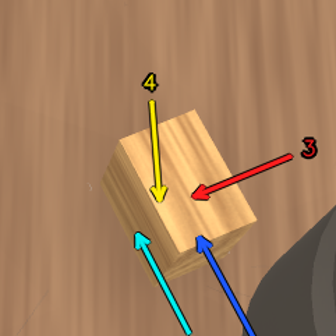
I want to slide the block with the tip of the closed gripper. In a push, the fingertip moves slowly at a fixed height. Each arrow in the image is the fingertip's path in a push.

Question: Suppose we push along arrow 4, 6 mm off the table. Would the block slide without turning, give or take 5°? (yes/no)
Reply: yes
